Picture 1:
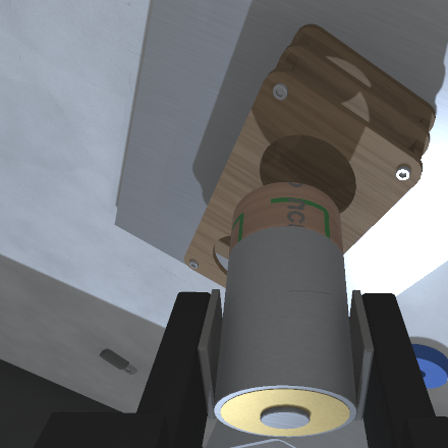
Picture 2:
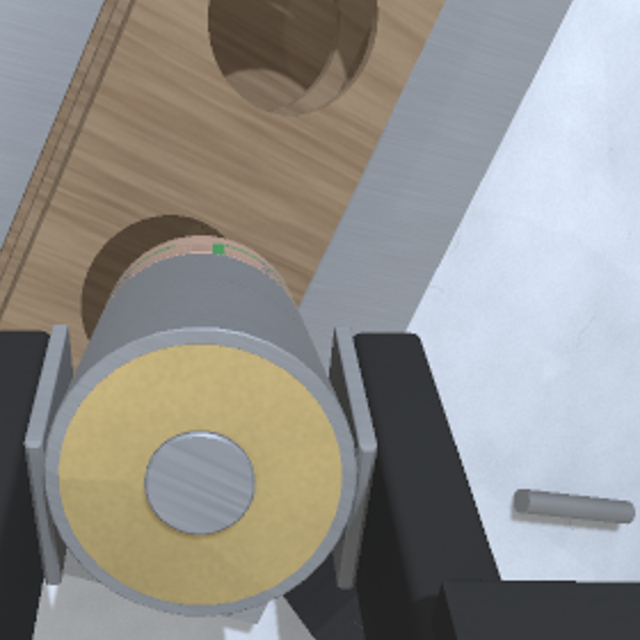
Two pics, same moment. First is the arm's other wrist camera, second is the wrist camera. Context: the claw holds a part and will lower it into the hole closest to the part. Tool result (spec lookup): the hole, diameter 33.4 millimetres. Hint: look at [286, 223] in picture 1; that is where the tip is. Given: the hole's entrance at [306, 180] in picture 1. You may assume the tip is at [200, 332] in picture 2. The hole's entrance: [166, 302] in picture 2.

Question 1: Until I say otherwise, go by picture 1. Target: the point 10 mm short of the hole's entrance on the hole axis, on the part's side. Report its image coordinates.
[297, 200]
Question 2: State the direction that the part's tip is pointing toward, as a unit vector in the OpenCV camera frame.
[0.02, -0.83, 0.56]
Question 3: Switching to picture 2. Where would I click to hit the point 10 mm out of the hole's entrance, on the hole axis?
[181, 315]
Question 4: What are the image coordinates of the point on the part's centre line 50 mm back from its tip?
[200, 441]
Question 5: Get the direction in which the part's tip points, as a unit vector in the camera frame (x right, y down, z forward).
[0.02, -0.29, 0.96]
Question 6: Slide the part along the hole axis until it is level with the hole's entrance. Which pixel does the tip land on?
[166, 302]
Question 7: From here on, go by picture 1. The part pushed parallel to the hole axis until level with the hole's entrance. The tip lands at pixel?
[306, 180]
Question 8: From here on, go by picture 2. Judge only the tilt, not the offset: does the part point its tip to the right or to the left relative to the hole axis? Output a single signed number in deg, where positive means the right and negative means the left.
18
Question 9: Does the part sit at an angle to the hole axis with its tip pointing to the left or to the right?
right
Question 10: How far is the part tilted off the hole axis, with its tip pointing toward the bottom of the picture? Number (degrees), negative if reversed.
1
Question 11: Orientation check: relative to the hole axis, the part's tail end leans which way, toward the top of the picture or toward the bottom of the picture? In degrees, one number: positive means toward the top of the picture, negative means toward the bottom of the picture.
1
